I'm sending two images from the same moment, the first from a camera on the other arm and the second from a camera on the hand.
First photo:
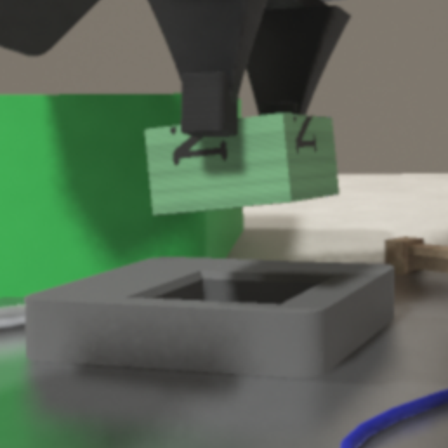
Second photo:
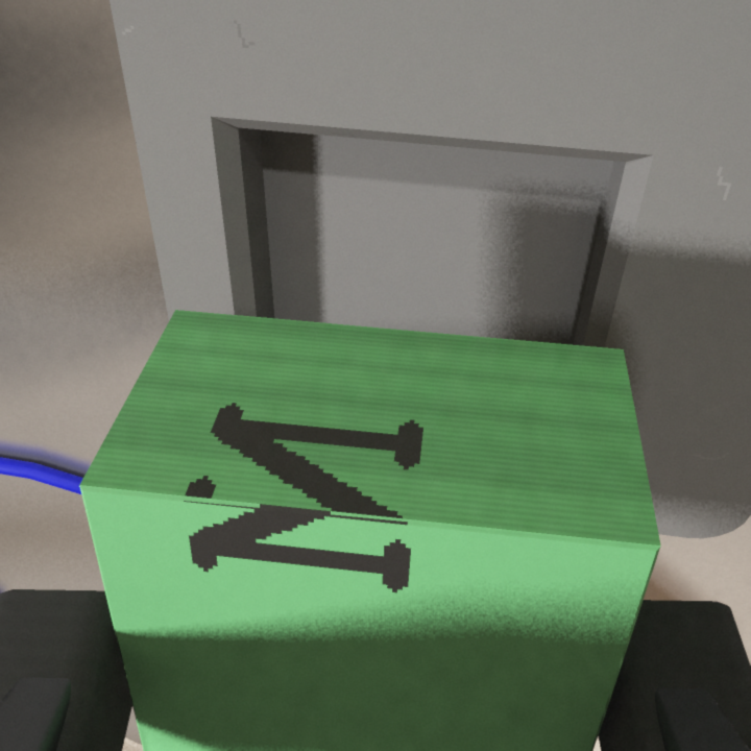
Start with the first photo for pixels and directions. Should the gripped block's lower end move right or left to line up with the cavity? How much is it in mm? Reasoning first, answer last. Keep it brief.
Leading end at (251, 204), cavity at (236, 285)
Gap along the axis ≈ 22.1 mm
Pushed straight in, it lands at (252, 286)
Its miss has a component of 16.2 px right
Scale that way ≈ 3.76 px/mm
Offset = 16.2 / 3.76 = 4.3 mm
So: 4.3 mm left
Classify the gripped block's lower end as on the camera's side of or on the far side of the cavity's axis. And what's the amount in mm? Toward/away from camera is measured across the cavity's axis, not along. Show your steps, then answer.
The first photo: leading end at (251, 204), cavity at (236, 285)
The second photo: leading end at (387, 488), cavity at (416, 309)
Let g be the gap along the axis, d the offset away from the first photo's camera, and s the offset to the right in the first photo
s ≈ 4.3 mm
In the first photo it looks 21.4 mm out along the axis: 0.98 g + 0.17 d = 21.4
In the second photo it looks 0.5 mm across the axis (right is positive): 0.87 d + 0.49 s = 0.5
Solving: g = 22.2 mm, d = -1.8 mm
So: 1.8 mm to the camera's side
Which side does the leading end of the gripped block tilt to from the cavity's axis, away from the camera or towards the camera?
towards
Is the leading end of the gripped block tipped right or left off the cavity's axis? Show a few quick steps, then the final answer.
Leading end at (251, 204)
20 mm back along its center line: (243, 130)
If it were straight, that would be at (249, 129)
The difference has a component of 6.0 px left
At about 3.79 px/mm, that's 6.0 / 3.79 = 1.6 mm
Its back end leans asin(1.6 / 20) = 5° that way, so its leading end points right
So: right
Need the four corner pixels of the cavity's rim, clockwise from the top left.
(136, 296), (203, 272), (326, 276), (276, 302)
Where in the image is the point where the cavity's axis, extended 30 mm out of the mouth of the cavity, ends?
(234, 175)
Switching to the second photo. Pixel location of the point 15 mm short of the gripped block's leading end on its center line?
(368, 615)
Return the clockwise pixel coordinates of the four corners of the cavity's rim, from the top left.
(232, 137), (627, 172), (562, 447), (260, 410)
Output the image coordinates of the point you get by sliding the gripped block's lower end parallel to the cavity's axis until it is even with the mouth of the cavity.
(414, 341)
